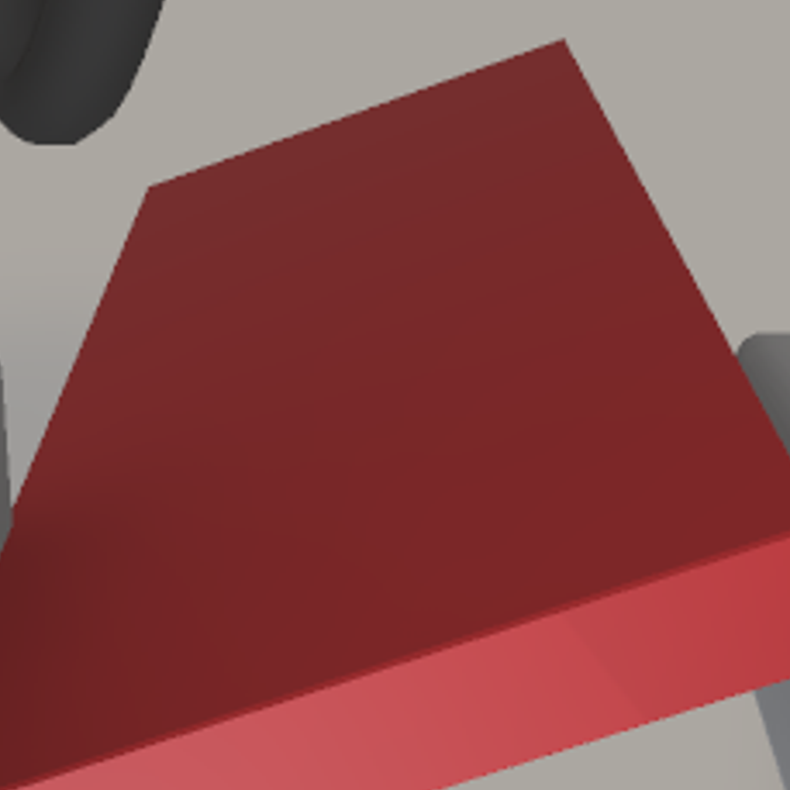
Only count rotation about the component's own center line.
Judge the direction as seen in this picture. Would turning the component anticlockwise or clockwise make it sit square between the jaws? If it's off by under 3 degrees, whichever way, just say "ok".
Clockwise
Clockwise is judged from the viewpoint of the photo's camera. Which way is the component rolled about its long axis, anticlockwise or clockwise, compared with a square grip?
Anticlockwise
